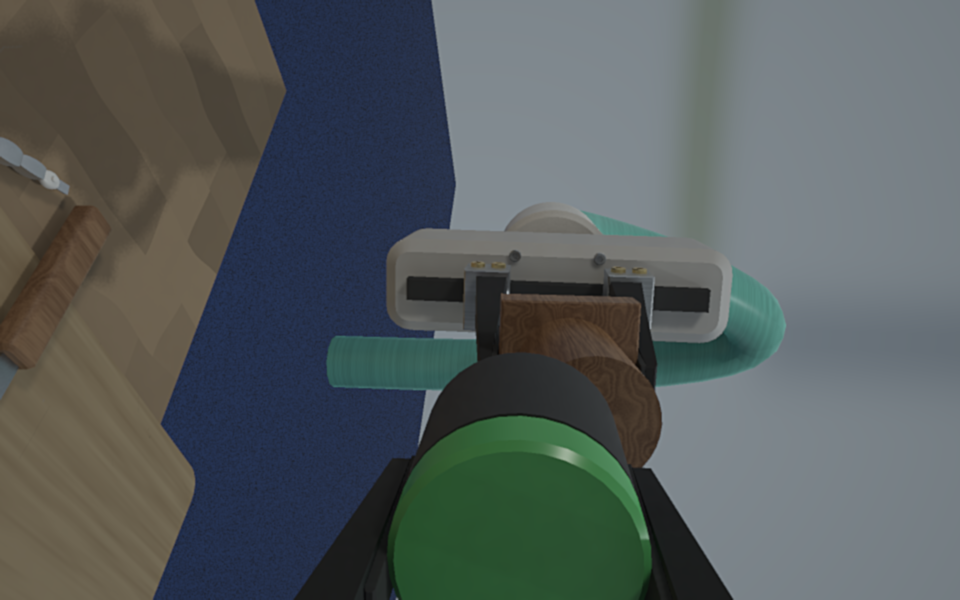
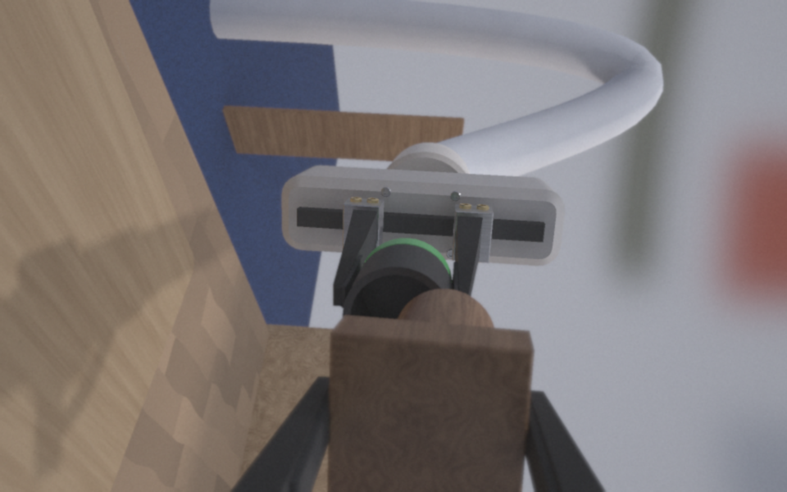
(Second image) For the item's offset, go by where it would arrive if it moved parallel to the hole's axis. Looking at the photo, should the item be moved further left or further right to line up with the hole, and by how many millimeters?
Further left, 14 mm
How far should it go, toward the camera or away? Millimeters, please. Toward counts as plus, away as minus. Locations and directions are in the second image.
-4 mm
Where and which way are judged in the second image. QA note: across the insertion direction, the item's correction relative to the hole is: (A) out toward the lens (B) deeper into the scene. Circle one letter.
B
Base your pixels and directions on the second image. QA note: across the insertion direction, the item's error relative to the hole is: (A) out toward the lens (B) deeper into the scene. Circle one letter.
A
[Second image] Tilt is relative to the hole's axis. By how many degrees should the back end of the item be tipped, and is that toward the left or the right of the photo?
3.8°, toward the right.
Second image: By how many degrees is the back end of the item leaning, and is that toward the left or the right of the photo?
3.8°, toward the left.
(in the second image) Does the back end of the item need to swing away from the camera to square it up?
Yes
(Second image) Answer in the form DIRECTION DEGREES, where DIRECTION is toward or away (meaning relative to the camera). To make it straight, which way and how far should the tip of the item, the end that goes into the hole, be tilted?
toward 4.4
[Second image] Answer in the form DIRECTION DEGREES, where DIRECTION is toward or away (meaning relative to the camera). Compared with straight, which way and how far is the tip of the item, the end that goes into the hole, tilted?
away 4.4
